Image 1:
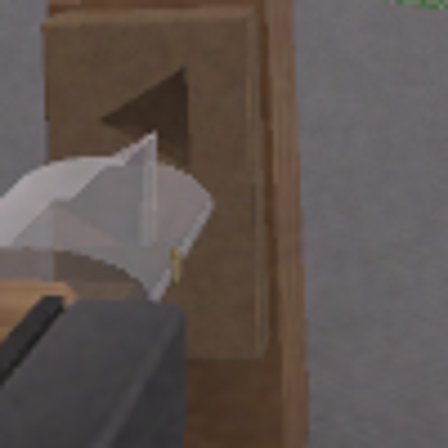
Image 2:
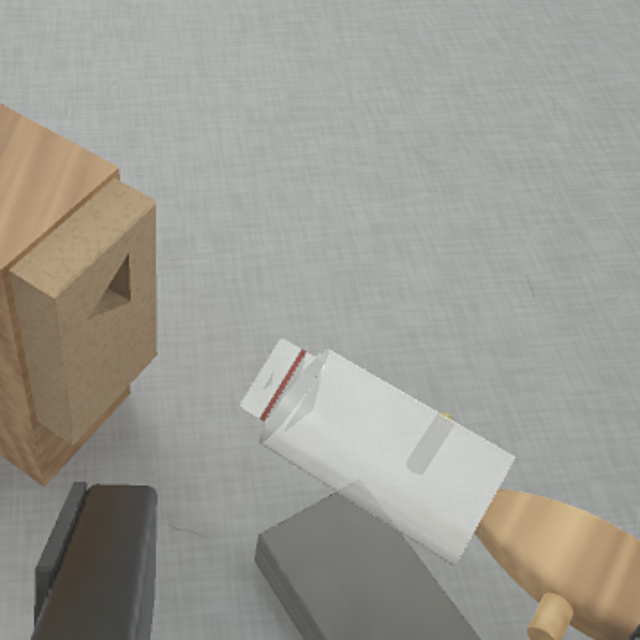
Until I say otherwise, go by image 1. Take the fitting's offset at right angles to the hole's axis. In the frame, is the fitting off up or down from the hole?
down
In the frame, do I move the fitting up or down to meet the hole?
up
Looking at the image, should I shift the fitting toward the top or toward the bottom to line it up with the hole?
Shift it toward the top of the image.
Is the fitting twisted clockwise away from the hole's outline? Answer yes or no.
Yes
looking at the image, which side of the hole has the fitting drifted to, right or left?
right
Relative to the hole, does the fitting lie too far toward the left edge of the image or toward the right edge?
It lies too far toward the right edge.
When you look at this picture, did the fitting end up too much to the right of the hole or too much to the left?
right
